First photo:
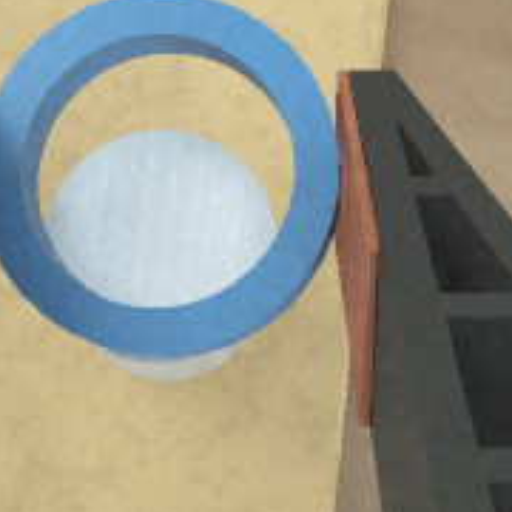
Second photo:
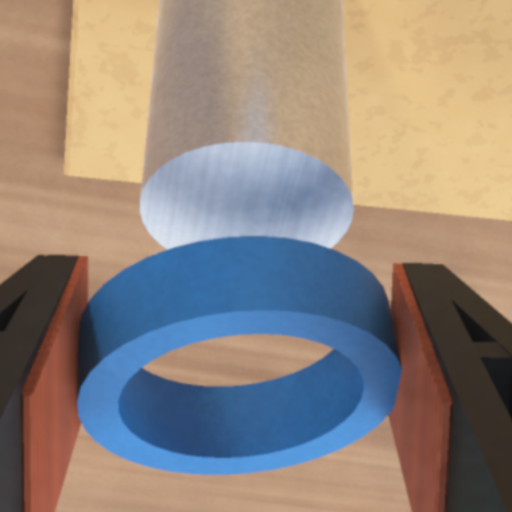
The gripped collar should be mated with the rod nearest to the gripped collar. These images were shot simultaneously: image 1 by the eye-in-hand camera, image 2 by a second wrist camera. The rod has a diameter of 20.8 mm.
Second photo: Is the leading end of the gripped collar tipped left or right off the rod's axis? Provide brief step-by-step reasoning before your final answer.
Leading end at [235, 326]
10 mm back along its center line: [243, 424]
If it were straight, that would be at [232, 424]
The difference has a component of 11.4 px right
At about 11.33 px/mm, that's 11.4 / 11.33 = 1.0 mm
Its back end leans asin(1.0 / 10) = 6° that way, so its leading end points left
So: left
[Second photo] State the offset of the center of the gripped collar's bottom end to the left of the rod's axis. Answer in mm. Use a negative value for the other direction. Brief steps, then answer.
Leading end at [235, 326], rod at [246, 211]
Gap along the axis ≈ 10.4 mm
Pushed straight on, it lands at [237, 235]
Its miss has a component of 8.3 px left
Scale that way ≈ 10.16 px/mm
Offset = 8.3 / 10.16 = 0.8 mm
So: 0.8
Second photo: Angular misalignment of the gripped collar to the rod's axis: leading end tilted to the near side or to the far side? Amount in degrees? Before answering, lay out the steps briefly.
Leading end at [235, 326]
10 mm back along its center line: [243, 424]
If it were straight, that would be at [232, 424]
The difference has a component of 0.4 px to the near side
At about 5.39 px/mm, that's 0.4 / 5.39 = 0.1 mm
Its back end leans asin(0.1 / 10) = 1° that way, so its leading end points to the far side
So: far side, 1°
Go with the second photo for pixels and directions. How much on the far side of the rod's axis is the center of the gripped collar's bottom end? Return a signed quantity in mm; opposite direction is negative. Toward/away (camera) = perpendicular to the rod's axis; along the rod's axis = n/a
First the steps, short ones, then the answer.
Leading end at [235, 326], rod at [246, 211]
Gap along the axis ≈ 10.4 mm
Pushed straight on, it lands at [237, 235]
Its miss has a component of 25.0 px to the far side
Scale that way ≈ 6.06 px/mm
Offset = 25.0 / 6.06 = 4.1 mm
So: 4.1
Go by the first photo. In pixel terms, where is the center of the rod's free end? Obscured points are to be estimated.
[160, 245]
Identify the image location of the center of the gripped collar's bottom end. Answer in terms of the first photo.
[167, 181]
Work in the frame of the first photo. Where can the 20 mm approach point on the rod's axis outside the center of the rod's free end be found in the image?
[154, 216]
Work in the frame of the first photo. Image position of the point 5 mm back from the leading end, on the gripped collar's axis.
[160, 173]
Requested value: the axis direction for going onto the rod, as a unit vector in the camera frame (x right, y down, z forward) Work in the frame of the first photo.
[0.00, 0.23, 0.97]
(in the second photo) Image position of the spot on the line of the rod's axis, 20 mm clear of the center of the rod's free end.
[242, 397]
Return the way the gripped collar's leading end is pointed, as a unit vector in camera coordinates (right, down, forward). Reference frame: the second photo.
[-0.09, -0.73, 0.68]
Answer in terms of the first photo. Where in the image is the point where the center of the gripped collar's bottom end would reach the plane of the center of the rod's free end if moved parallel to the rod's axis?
[169, 199]
